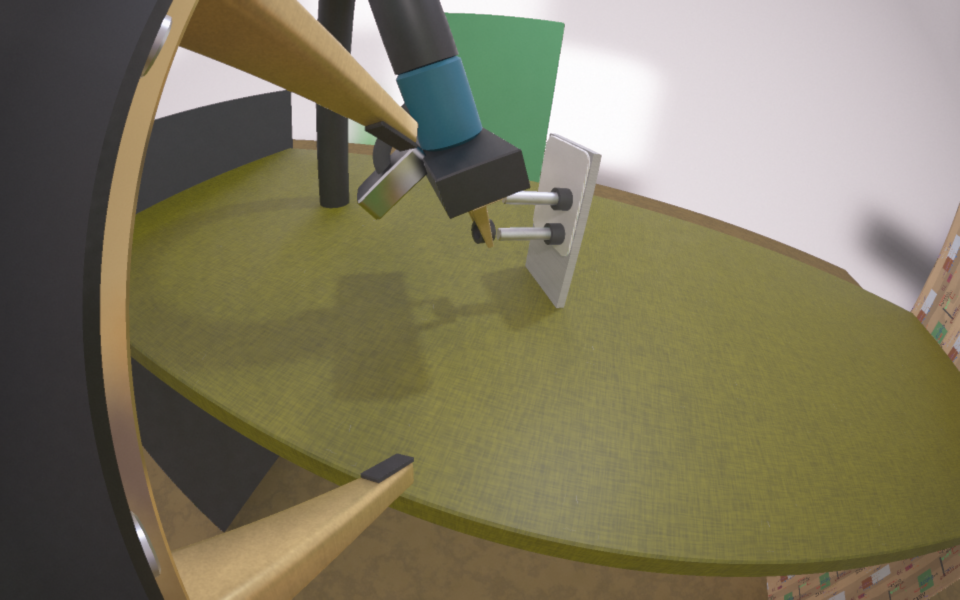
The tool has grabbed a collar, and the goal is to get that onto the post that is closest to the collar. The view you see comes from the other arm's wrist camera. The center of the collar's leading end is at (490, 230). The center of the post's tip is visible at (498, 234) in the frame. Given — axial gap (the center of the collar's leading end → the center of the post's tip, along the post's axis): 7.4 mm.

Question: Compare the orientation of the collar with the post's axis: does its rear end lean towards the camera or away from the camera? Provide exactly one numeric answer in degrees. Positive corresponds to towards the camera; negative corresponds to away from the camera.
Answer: 10

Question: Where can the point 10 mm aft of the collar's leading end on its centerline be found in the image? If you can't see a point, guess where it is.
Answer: (480, 231)

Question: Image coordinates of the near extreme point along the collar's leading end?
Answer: (495, 230)

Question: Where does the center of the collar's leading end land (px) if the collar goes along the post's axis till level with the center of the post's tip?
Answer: (497, 230)

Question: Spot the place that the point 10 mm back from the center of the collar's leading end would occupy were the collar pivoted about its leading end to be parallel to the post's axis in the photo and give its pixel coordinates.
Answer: (479, 230)

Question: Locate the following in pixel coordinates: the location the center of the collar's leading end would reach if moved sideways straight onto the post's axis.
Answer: (490, 234)

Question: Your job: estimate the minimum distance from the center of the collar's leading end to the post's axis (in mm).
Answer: 3.6 mm

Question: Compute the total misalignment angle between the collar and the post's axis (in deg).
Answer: 11 deg
